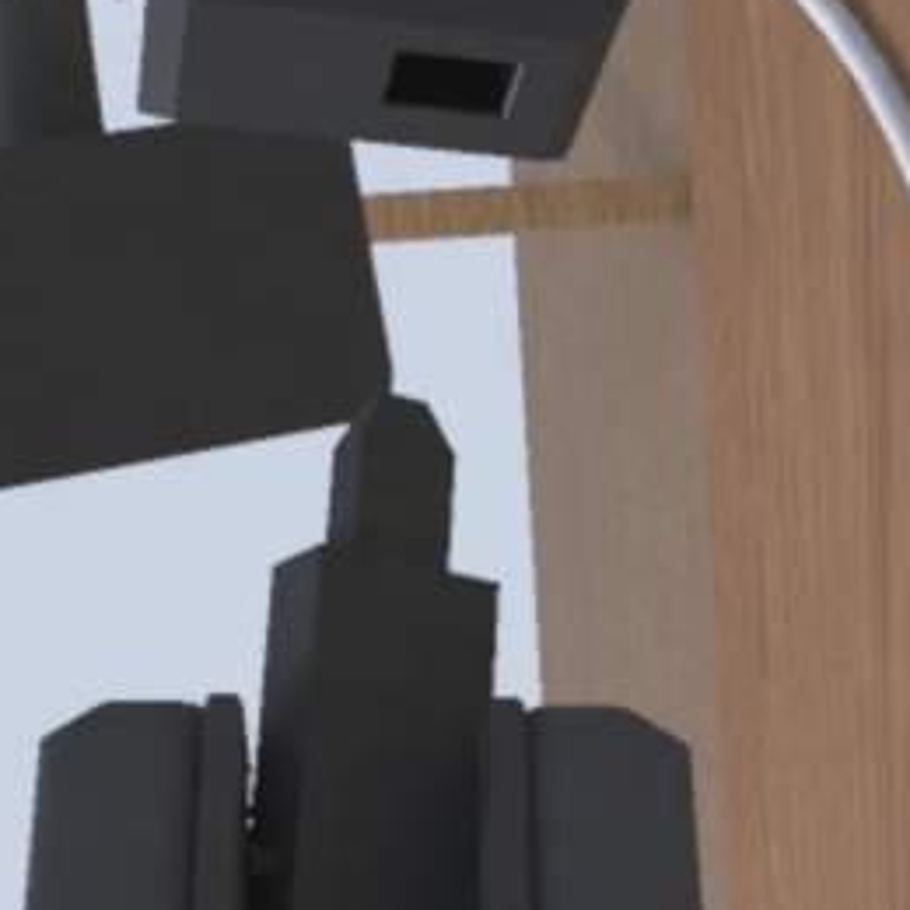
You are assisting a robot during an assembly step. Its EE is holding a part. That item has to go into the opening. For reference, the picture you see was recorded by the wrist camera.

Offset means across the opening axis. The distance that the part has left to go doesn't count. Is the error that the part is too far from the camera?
Yes
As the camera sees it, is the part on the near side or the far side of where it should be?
the far side
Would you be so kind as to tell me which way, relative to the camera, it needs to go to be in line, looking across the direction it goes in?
Toward the camera
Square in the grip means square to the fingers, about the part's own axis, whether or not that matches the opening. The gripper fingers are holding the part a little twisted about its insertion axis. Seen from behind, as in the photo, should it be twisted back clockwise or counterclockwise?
Counterclockwise
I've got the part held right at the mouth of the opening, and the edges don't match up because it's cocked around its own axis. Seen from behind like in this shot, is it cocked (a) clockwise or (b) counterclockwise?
a
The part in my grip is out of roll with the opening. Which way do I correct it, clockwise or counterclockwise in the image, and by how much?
Counterclockwise, by 20°.
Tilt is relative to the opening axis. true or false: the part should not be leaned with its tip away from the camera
false
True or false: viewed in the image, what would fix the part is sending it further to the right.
True
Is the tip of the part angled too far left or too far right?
Too far right
